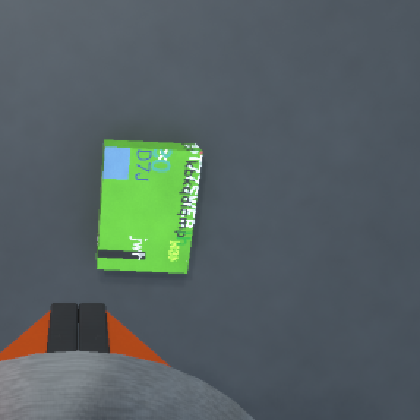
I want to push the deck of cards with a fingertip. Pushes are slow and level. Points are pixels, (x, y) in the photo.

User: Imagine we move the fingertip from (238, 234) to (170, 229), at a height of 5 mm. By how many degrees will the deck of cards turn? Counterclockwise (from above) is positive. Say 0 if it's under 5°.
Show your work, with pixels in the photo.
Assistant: In the photo, it goes mostly left.
The center of mass is at (146, 207).
The push's line passes below the center of mass.
Pushing left, below the center of mass, turns it clockwise.
Answer: -16
